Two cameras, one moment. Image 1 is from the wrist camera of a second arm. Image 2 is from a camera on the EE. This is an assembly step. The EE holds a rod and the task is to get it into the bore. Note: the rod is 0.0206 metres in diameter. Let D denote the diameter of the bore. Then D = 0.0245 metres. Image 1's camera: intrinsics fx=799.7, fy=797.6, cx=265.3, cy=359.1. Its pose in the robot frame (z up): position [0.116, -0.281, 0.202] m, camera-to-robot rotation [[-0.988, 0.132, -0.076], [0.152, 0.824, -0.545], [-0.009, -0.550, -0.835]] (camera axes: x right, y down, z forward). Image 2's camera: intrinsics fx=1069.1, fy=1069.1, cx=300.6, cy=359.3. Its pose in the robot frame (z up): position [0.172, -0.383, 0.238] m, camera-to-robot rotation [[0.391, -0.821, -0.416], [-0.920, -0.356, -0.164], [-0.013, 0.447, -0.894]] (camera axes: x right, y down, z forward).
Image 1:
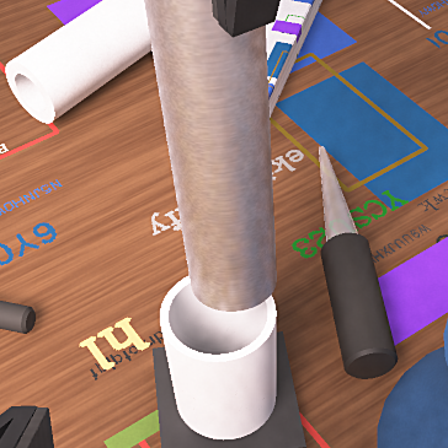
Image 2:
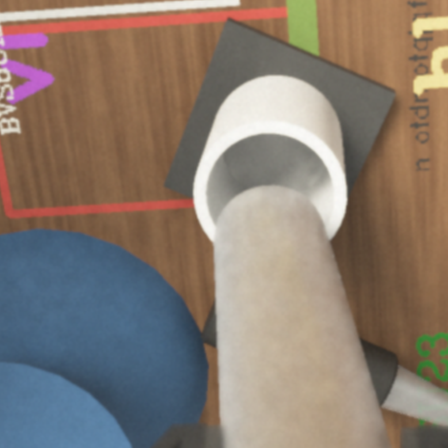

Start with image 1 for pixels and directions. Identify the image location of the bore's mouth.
[218, 313]
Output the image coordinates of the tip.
[233, 279]
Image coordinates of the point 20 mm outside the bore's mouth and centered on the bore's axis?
[212, 260]
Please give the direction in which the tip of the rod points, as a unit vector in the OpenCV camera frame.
[0.04, 0.63, 0.78]
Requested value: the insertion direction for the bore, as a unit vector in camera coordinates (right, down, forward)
[0.01, 0.55, 0.83]
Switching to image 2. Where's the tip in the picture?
[270, 239]
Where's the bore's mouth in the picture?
[270, 196]
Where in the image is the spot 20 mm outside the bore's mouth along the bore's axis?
[265, 232]
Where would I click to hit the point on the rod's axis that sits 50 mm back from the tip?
[291, 368]
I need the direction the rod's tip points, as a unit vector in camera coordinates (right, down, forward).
[-0.09, -0.47, 0.88]
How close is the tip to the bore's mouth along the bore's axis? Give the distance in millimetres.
9 mm
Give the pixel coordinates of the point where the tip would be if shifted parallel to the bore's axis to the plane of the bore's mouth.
[272, 222]
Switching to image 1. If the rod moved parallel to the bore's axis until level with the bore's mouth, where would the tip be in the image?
[235, 303]
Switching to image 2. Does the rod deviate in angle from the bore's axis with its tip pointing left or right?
left
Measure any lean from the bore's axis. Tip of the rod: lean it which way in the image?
Right
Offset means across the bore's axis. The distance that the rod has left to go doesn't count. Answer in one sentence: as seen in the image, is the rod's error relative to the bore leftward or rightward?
Its error is rightward.
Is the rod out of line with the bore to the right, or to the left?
right
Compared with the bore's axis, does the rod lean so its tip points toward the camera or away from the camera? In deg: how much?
toward, 1°
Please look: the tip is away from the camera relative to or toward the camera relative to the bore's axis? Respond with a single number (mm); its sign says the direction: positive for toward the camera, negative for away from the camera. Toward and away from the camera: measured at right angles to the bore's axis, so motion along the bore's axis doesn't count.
-5
